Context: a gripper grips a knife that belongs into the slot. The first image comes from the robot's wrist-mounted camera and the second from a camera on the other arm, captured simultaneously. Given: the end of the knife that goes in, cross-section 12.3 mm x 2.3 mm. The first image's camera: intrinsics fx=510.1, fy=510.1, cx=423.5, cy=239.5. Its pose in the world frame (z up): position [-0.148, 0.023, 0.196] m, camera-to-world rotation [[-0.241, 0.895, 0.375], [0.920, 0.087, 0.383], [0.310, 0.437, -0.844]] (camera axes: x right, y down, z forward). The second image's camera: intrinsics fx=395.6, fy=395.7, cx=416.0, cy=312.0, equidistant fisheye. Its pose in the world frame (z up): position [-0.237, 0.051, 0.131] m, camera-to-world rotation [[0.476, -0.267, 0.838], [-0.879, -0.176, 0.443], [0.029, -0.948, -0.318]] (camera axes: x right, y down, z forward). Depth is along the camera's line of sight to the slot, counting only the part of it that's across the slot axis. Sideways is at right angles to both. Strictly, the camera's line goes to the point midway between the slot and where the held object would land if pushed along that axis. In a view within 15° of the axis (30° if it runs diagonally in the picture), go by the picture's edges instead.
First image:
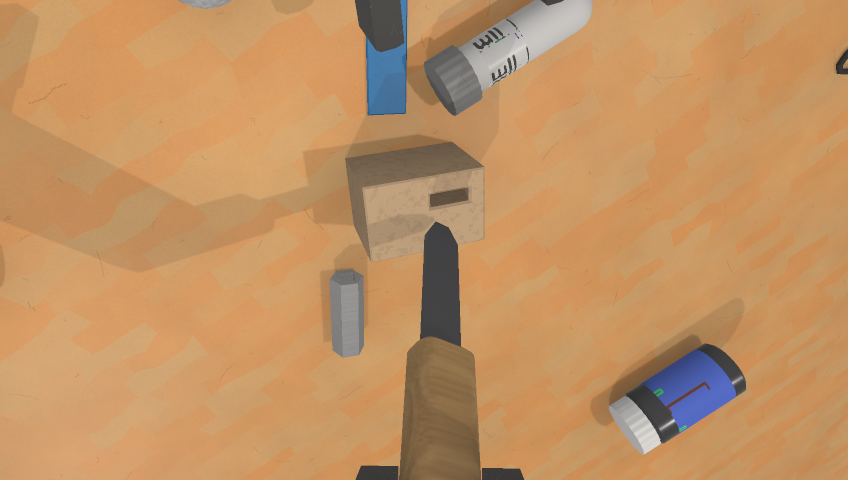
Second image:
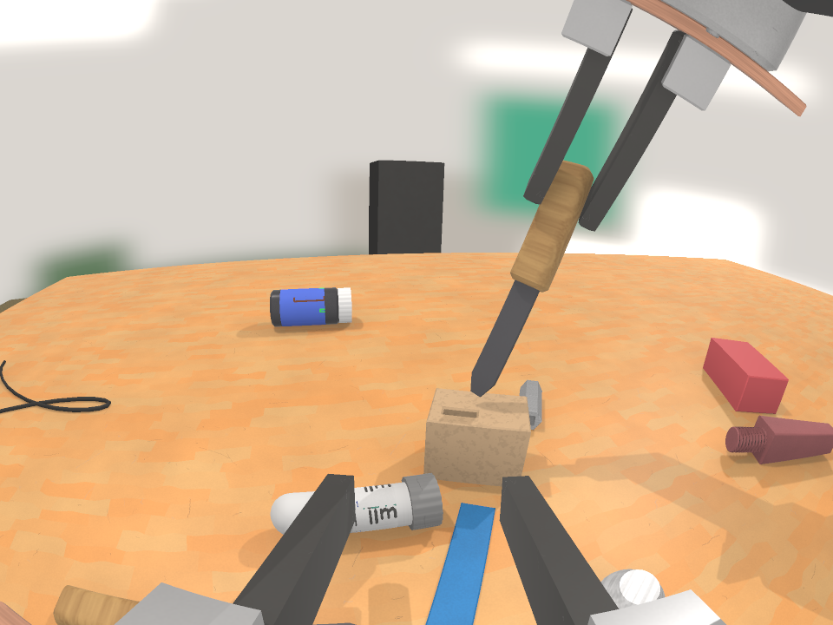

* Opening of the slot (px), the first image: [450, 198]
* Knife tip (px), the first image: [441, 225]
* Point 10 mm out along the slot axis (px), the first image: [460, 208]
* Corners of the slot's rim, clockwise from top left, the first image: [430, 195], [469, 188], [469, 201], [431, 208]
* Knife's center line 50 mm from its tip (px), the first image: [440, 337]
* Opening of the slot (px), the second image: [460, 412]
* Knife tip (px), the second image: [475, 394]
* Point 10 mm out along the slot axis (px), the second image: [462, 393]
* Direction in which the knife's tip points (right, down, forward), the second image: [-0.40, 0.91, 0.13]
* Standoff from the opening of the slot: 6.2 mm
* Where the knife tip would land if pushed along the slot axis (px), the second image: [474, 405]
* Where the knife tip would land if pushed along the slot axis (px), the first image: [435, 218]
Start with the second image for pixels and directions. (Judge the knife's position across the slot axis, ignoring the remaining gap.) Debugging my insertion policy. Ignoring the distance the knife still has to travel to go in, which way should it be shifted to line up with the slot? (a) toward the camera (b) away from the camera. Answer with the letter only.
a
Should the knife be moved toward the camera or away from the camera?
toward the camera
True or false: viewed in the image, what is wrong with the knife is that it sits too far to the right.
True
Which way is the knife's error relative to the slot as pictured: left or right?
Right
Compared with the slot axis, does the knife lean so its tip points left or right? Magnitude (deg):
Left, 20°
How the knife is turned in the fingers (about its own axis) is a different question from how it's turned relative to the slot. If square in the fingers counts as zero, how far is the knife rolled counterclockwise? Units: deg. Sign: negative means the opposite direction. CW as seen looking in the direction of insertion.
-31
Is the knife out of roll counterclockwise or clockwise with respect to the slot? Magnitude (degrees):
Clockwise, 31°
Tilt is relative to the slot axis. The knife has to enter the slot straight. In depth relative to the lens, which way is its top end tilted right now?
Away from the lens
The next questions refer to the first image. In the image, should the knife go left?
No
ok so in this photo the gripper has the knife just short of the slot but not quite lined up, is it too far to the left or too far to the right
too far to the left
